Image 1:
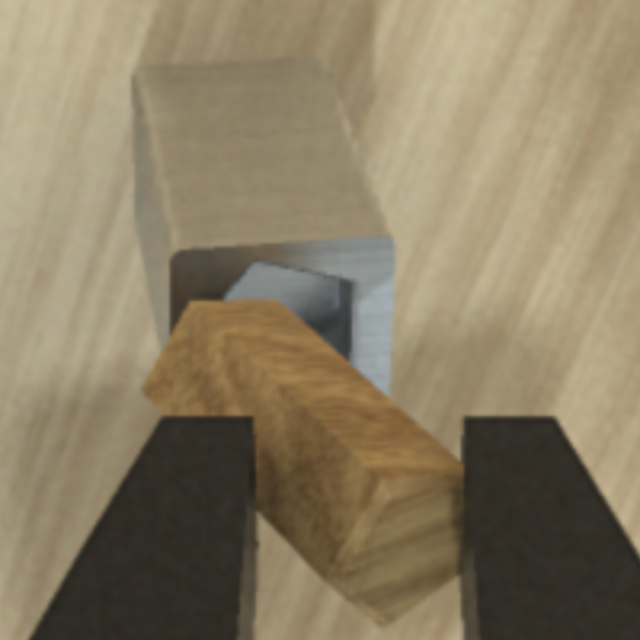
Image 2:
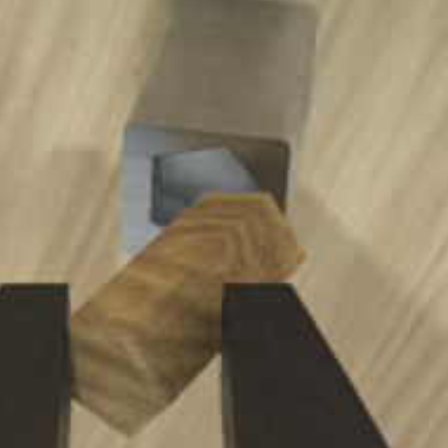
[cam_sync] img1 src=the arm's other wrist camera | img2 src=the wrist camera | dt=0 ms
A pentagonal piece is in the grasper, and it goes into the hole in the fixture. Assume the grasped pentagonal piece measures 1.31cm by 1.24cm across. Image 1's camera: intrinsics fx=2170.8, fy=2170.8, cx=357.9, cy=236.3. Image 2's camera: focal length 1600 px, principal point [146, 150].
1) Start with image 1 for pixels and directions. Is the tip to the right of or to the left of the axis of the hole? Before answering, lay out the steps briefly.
Tip at [213, 358], hole at [282, 334]
Gap along the axis ≈ 4.1 mm
Pushed straight in, it lands at [207, 330]
Its miss has a component of 71.9 px left
Scale that way ≈ 12.38 px/mm
Offset = 71.9 / 12.38 = 5.8 mm
Final answer: Left
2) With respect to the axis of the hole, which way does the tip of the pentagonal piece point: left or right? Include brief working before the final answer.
Tip at [213, 358]
20 mm back along its center line: [347, 488]
If it were straight, that would be at [248, 514]
The difference has a component of 103.2 px right
At about 13.96 px/mm, that's 103.2 / 13.96 = 7.4 mm
Its rear end leans asin(7.4 / 20) = 22° that way, so its tip points left
Final answer: Left
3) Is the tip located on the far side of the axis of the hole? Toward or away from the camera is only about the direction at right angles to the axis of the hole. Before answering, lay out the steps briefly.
Image 1: tip at [213, 358], hole at [282, 334]
Image 2: tip at [253, 234], hole at [202, 199]
Let g be the gap along the axis, d the offset away from image 1's camera, and s the offset to the right in image 1
s ≈ -5.8 mm
In image 1 it looks 0.4 mm out along the axis: 0.57 g + 0.82 d + 0.02 s = 0.4
In image 2 it looks 2.2 mm out along the axis: 0.56 g - 0.77 d + 0.31 s = 2.2
Solving: g = 4.1 mm, d = -2.2 mm
Final answer: No
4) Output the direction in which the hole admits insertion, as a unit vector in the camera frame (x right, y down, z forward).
[-0.18, -0.51, 0.84]
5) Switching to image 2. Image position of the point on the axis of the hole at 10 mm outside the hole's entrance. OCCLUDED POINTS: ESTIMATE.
[188, 251]
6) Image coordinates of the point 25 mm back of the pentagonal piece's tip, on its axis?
[126, 361]
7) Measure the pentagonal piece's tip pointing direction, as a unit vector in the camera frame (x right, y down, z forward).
[0.53, -0.45, 0.72]
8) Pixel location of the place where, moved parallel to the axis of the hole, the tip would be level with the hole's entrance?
[257, 213]
